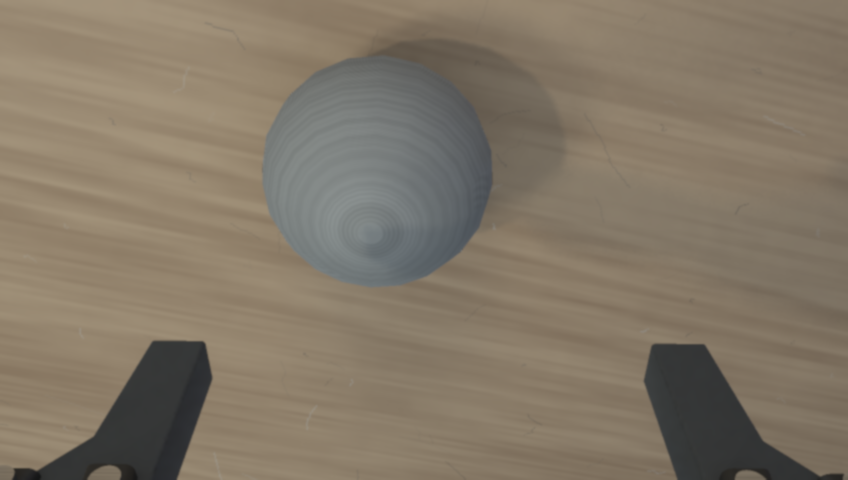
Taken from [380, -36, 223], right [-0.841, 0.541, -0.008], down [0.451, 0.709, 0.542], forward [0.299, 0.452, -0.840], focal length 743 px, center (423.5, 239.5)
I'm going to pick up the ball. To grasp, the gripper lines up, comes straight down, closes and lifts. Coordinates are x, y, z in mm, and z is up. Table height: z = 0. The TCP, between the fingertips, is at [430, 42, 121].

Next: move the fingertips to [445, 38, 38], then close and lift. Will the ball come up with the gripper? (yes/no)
yes

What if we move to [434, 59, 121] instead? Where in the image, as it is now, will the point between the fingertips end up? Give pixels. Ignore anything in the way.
[459, 427]
